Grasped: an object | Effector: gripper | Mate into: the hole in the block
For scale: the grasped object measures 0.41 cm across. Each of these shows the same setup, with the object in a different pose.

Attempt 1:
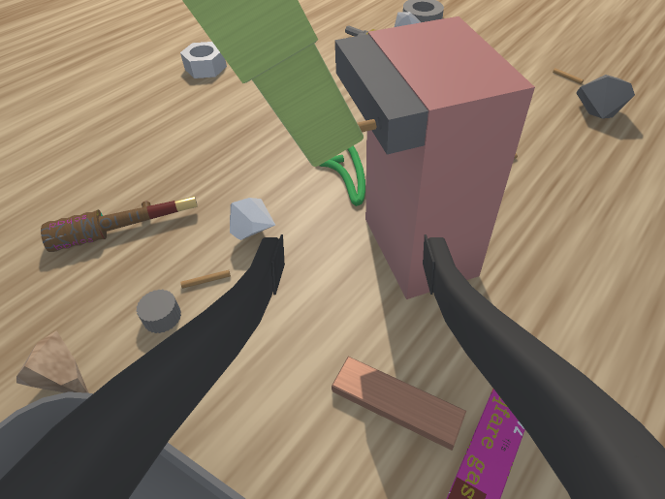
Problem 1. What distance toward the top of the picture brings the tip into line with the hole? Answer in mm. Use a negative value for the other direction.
-0.1
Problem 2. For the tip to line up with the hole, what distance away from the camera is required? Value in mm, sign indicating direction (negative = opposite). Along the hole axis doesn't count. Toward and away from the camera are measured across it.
0.1
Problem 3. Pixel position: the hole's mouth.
[379, 123]

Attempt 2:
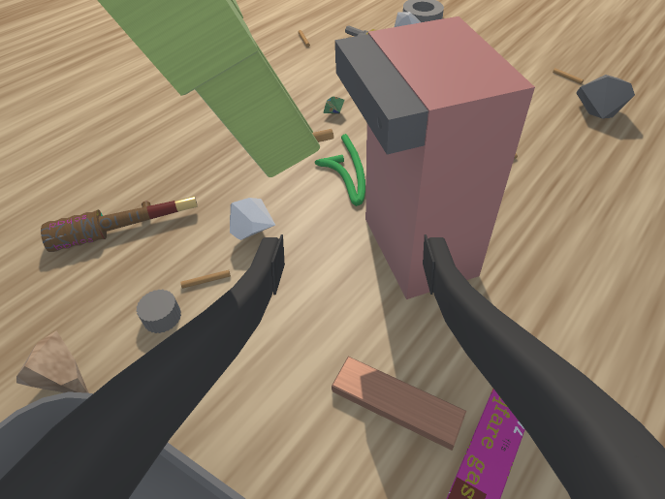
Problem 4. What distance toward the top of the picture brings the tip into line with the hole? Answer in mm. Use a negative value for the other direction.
0.0
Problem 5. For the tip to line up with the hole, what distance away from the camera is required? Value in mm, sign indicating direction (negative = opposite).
0.0
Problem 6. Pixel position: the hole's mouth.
[379, 123]

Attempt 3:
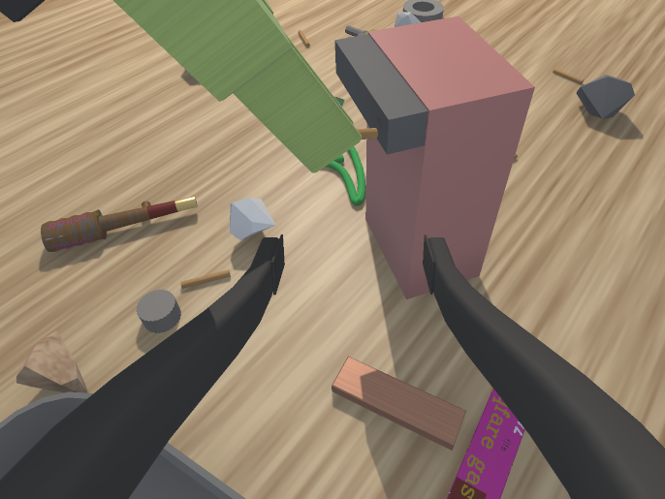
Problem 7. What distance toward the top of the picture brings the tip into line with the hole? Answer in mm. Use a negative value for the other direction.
3.5
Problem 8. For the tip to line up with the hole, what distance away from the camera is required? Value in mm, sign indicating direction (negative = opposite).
5.8
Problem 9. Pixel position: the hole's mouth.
[379, 123]

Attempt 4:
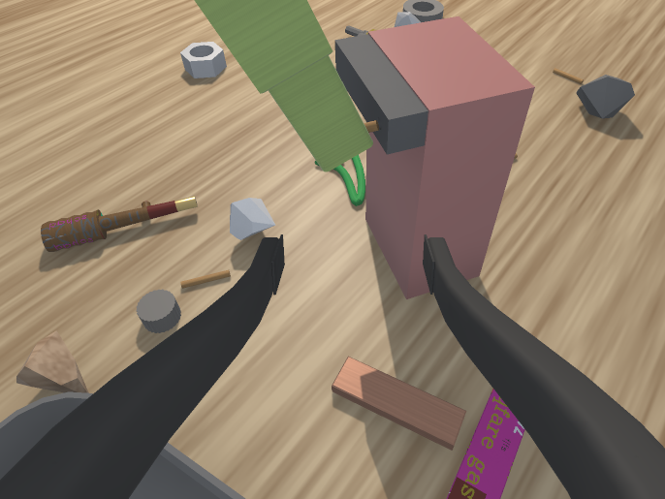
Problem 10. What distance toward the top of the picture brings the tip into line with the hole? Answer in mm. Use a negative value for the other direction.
0.6
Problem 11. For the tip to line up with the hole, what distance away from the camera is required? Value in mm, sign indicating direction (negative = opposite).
0.9
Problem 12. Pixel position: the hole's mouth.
[379, 123]

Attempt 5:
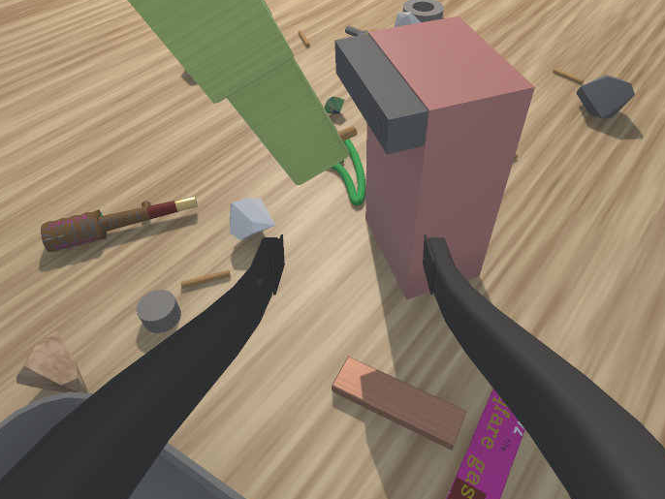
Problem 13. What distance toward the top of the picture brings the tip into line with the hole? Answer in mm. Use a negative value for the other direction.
0.6
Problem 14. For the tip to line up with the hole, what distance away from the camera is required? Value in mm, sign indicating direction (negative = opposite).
4.1
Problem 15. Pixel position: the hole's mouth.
[379, 123]

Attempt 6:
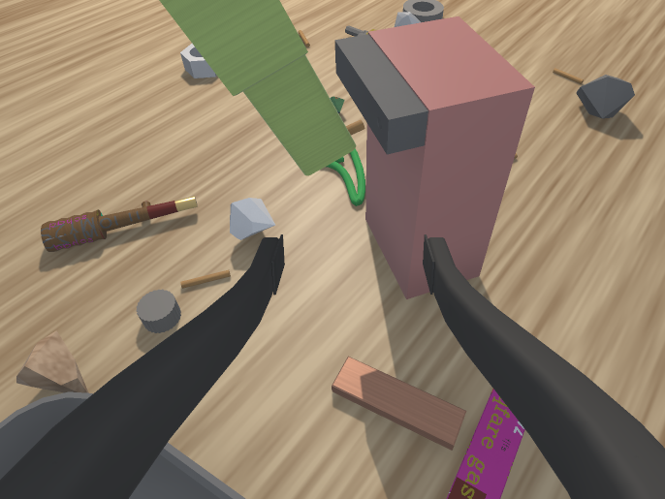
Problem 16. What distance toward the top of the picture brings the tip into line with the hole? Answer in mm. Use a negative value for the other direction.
-1.0
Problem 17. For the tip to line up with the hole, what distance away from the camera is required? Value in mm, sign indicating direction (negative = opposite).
-0.6
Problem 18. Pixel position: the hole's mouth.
[379, 123]
